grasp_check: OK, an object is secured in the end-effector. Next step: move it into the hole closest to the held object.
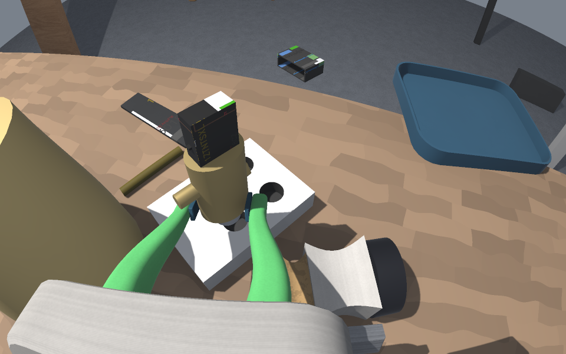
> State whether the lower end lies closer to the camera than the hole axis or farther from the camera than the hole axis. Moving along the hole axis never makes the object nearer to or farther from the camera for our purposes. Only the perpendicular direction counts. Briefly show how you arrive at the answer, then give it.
Lower end at (227, 214), hole at (234, 219)
Gap along the axis ≈ 21.9 mm
Pushed straight in, it lands at (232, 231)
Its miss has a component of 10.6 px closer to the camera
Scale that way ≈ 1.4 px/mm
Offset = 10.6 / 1.4 = 7.6 mm
So: Closer
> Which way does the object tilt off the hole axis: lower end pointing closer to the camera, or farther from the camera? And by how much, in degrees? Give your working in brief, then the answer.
If it were straight, the object would be seen about 31° from end-on
It's seen about 32° from end-on
Its rear end leans 32 - 31 = 1° farther from the camera, so its lower end points closer to the camera
So: 1° closer
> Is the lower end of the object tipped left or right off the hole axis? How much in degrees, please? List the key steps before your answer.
Lower end at (227, 214)
50 mm back along its center line: (214, 153)
If it were straight, that would be at (211, 155)
The difference has a component of 3.6 px right
At about 2.31 px/mm, that's 3.6 / 2.31 = 1.6 mm
Its rear end leans asin(1.6 / 50) = 2° that way, so its lower end points left
So: 2° left
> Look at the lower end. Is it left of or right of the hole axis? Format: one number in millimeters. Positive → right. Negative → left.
-3.7
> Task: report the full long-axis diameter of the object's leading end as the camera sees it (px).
26
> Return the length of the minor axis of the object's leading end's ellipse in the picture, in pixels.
22
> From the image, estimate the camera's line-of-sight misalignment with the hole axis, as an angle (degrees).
30
